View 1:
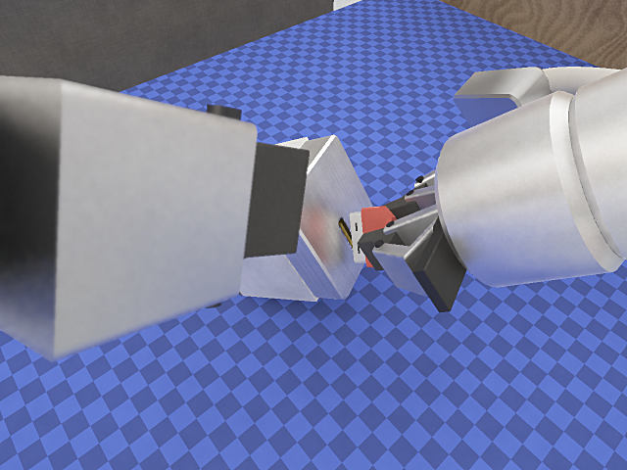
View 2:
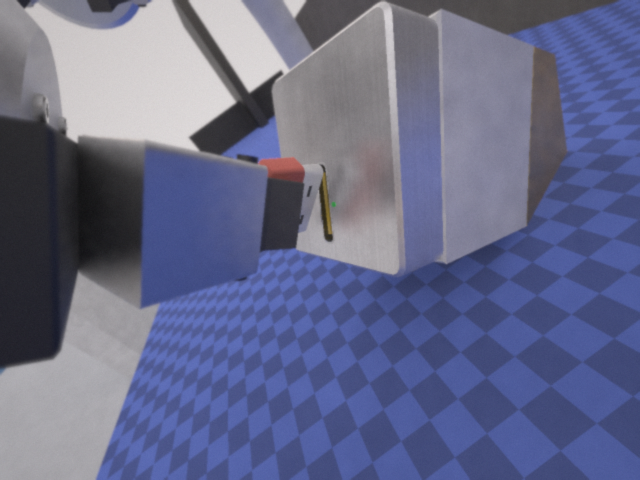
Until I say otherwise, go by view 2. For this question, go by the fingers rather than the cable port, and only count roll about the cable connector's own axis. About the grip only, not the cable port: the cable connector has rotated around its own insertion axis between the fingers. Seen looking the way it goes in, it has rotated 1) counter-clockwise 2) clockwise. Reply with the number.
2

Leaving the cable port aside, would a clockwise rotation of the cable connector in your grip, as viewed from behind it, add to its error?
Yes

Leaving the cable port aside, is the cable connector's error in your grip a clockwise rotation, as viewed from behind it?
Yes

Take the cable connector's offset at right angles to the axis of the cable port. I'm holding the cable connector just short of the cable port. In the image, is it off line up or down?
up

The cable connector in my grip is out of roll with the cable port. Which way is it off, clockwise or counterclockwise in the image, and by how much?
Clockwise, by 36.4°.

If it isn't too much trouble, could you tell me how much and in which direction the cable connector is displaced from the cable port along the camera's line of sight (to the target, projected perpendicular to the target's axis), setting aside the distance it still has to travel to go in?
1.9 mm away from the camera

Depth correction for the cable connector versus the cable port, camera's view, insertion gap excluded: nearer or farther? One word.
nearer

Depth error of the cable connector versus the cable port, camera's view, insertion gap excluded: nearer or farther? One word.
farther
